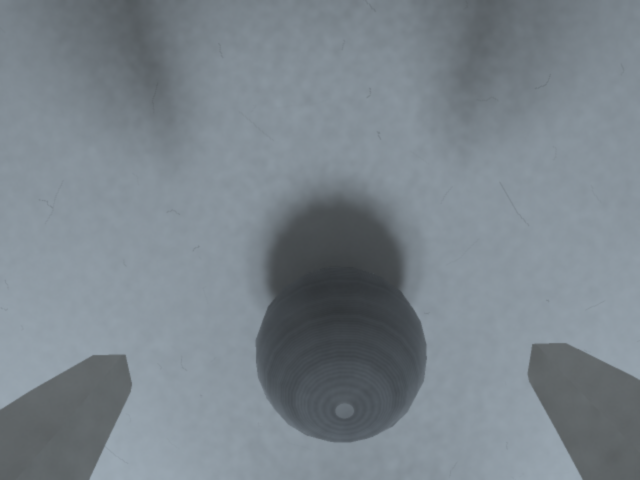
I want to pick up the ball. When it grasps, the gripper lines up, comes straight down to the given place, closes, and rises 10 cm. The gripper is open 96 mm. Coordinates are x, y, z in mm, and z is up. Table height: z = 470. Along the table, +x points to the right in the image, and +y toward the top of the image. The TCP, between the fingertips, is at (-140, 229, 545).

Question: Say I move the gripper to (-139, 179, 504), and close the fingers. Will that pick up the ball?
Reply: No

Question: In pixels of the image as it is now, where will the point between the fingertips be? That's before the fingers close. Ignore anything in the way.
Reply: (327, 410)

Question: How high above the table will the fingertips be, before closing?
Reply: 34 mm
